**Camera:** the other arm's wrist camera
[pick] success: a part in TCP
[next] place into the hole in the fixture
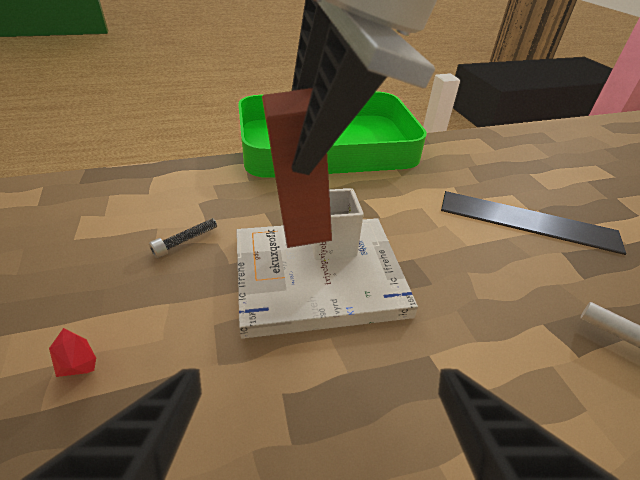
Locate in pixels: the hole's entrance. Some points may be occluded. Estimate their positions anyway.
(336, 202)
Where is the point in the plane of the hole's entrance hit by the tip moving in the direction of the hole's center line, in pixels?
(306, 242)
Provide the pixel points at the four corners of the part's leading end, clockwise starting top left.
(284, 221), (322, 215), (330, 241), (288, 247)
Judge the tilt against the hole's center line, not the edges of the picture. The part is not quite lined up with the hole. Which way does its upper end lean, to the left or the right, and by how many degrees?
To the left, 6°
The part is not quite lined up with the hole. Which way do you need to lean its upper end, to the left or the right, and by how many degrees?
To the right, 6°
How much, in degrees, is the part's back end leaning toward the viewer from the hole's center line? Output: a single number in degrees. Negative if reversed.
1
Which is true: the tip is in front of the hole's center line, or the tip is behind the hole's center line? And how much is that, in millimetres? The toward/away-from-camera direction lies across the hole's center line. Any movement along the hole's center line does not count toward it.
in front, 40.0 mm
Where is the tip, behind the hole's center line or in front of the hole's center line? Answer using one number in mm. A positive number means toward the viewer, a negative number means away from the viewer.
40.0
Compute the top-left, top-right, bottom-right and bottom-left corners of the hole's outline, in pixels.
(314, 192), (350, 190), (359, 212), (320, 215)
